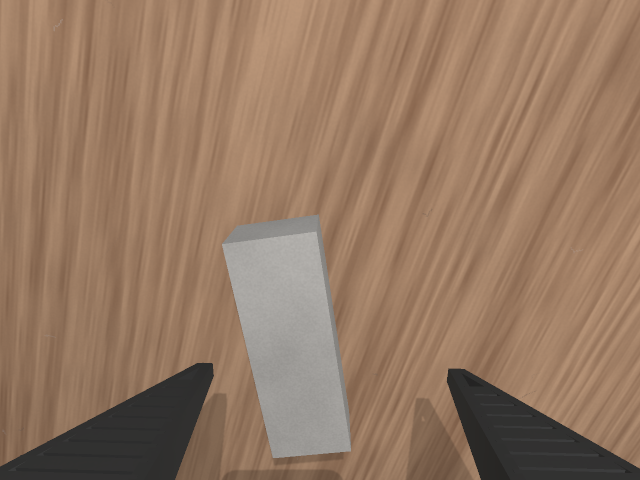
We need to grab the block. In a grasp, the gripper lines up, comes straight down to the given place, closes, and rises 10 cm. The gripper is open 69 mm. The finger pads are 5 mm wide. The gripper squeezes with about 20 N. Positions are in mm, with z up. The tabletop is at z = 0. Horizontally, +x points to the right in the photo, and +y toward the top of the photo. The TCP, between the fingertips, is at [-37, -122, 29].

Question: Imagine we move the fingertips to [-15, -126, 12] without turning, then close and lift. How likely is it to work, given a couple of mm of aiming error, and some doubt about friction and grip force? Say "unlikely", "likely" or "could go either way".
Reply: unlikely

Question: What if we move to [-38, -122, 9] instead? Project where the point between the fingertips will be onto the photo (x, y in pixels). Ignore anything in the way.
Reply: [329, 334]
